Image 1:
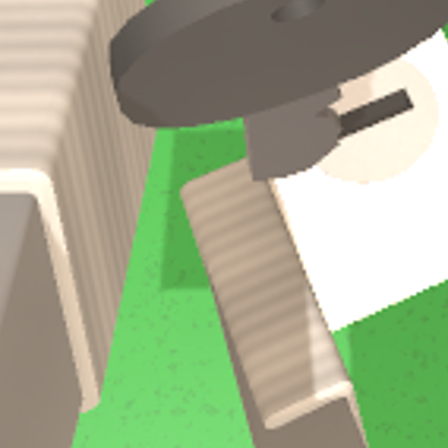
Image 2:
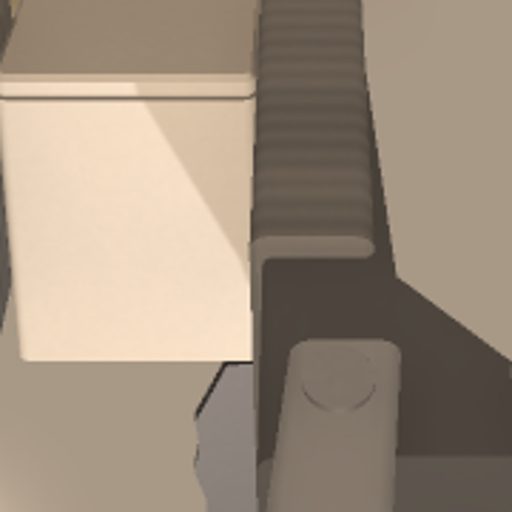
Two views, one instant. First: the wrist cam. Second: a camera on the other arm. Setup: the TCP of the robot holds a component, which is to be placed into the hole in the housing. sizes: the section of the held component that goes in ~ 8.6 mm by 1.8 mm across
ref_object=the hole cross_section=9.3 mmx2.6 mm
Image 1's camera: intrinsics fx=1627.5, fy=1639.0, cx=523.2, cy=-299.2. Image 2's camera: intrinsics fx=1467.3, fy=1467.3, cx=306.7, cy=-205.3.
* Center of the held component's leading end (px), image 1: (294, 165)
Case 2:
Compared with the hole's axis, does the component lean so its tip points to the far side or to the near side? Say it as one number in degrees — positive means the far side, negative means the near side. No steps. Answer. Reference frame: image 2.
+14
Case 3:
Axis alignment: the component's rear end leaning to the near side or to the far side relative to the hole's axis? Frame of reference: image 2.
Near side
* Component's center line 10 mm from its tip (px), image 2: (241, 461)
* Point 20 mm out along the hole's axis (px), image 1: (353, 8)
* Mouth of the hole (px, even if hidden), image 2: (147, 302)
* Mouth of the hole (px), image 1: (367, 115)
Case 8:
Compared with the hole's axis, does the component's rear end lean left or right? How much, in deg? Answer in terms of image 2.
2 deg left
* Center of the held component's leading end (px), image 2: (241, 359)
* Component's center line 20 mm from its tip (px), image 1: (293, 103)
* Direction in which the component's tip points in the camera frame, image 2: [0.01, -0.99, -0.14]
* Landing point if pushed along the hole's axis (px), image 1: (297, 181)
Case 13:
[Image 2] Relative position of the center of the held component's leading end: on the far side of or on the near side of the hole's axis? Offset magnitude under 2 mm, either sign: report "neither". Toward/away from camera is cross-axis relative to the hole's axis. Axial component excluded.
Near side
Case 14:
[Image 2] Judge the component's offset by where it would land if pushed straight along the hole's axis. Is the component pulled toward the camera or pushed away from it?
pulled
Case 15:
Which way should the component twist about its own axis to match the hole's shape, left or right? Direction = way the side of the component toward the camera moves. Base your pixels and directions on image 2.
Left
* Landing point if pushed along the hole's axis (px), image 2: (241, 330)
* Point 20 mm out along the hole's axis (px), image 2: (155, 467)
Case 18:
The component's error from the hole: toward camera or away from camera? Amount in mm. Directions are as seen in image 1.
Toward camera, 5 mm.
